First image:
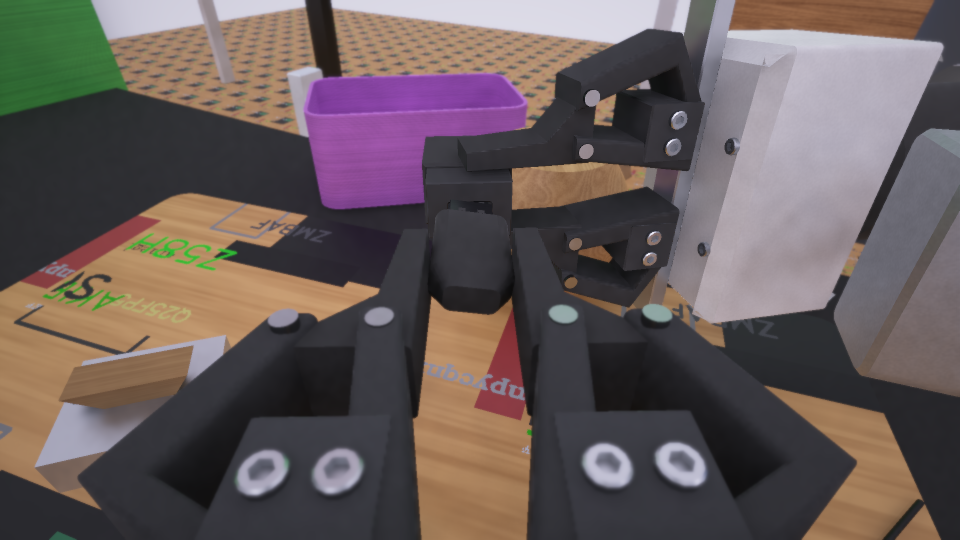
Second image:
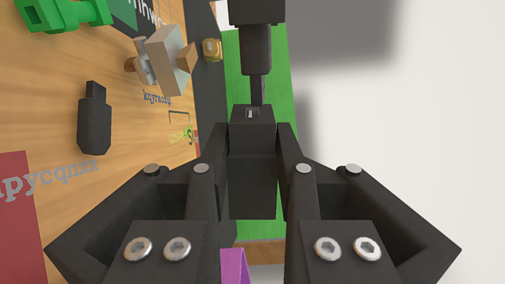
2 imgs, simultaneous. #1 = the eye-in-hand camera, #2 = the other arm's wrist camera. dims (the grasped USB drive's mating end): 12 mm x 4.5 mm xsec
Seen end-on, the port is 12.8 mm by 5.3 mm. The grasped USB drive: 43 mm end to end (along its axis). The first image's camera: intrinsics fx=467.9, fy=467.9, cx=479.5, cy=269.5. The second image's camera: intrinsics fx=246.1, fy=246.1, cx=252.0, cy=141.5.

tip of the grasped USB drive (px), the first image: [470, 208]
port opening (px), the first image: [469, 210]
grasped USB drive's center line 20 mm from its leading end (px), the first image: [470, 243]
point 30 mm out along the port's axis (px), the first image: [475, 260]
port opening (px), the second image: [252, 112]
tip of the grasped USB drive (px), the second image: [258, 102]
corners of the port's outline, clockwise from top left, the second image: [246, 107], [258, 107], [259, 117], [245, 117]
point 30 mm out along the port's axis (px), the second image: [252, 33]
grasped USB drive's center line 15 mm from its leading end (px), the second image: [257, 64]
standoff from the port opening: 4 mm
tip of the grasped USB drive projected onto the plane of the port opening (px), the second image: [258, 112]
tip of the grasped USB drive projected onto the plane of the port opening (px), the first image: [469, 202]
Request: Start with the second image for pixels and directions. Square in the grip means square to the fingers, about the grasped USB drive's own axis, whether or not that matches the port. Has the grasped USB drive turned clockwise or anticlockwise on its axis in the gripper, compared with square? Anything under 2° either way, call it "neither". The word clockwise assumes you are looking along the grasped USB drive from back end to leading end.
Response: clockwise
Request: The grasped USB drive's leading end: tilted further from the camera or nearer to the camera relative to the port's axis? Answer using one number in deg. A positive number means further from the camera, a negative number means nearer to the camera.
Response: -2
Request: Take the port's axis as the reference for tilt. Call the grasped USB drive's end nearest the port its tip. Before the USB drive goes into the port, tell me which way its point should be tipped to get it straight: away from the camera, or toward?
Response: Away
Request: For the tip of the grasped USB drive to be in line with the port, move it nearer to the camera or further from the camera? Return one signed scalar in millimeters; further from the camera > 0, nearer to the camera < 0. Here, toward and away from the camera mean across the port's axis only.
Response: 0
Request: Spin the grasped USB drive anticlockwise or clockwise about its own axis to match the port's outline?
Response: anticlockwise
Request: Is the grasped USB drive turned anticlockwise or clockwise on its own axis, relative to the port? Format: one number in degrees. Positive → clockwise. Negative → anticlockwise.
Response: 8
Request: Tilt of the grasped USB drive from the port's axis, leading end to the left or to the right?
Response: right
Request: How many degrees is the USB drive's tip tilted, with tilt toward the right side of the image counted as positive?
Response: 3°
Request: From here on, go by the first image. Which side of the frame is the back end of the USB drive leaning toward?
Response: Left
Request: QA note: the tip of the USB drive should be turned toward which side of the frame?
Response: Left
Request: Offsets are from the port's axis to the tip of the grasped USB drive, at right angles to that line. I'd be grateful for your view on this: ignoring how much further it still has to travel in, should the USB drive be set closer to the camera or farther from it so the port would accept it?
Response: farther
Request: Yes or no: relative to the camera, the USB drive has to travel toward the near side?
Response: No
